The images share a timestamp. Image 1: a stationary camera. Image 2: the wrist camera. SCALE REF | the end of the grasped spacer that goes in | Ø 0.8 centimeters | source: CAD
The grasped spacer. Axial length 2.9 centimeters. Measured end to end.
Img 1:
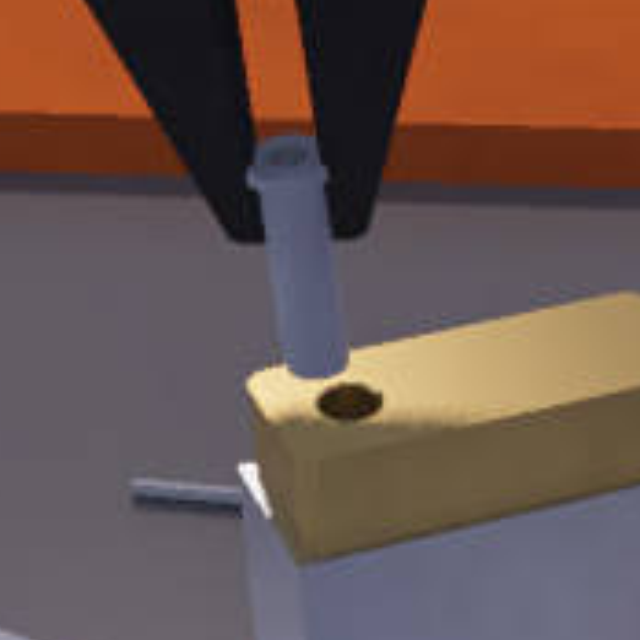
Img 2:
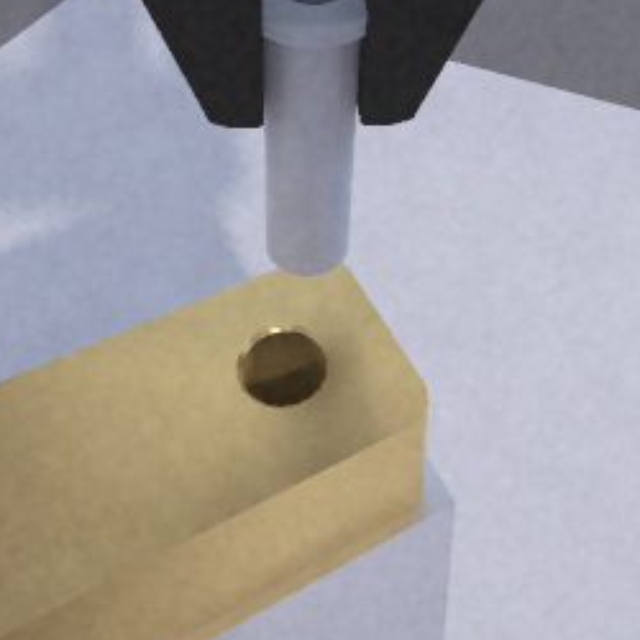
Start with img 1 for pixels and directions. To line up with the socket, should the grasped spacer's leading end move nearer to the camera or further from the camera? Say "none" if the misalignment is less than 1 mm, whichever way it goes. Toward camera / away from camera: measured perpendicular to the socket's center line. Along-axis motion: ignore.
further

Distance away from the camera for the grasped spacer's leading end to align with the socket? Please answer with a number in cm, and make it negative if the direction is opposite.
+0.58

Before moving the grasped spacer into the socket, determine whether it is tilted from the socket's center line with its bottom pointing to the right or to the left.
right
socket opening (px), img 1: (349, 401)
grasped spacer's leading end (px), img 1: (318, 363)
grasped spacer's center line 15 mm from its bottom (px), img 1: (302, 258)
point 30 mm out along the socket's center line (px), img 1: (333, 193)
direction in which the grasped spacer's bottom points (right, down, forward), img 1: [0.03, 0.74, 0.67]
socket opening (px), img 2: (283, 364)
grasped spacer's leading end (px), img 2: (307, 243)
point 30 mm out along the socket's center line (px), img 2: (262, 124)
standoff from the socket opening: 0.96 cm
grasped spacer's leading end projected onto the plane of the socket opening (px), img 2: (311, 308)
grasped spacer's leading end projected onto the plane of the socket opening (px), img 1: (323, 428)

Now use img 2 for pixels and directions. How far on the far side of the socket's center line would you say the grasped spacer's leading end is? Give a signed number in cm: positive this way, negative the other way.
+0.61

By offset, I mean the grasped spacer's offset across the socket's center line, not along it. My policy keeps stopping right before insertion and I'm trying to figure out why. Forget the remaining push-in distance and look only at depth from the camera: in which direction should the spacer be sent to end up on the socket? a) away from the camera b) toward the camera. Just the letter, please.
b
